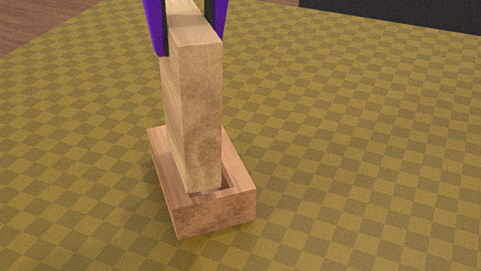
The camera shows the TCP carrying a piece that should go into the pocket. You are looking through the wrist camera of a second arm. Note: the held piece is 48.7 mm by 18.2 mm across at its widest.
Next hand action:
Tilt the piece's top 3 deg to the left, pivoting on its tip. Shift the piece 3.7 mm to the right and 9.8 mm further from the camera. Then push it straight in.
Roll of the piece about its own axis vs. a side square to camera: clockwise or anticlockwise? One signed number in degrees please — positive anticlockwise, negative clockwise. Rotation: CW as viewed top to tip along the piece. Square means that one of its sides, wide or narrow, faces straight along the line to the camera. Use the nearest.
13
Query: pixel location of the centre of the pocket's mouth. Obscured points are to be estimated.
(198, 160)
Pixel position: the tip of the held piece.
(192, 162)
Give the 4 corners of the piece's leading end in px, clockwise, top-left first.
(167, 140), (196, 135), (219, 187), (187, 193)
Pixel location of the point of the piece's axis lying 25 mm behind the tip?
(190, 124)
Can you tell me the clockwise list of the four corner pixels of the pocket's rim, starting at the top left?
(170, 139), (204, 132), (230, 185), (192, 194)
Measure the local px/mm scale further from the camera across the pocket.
1.1
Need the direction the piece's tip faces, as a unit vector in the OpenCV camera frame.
[-0.05, 0.74, 0.68]
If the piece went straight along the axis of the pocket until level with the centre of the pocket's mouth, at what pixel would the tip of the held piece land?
(193, 172)
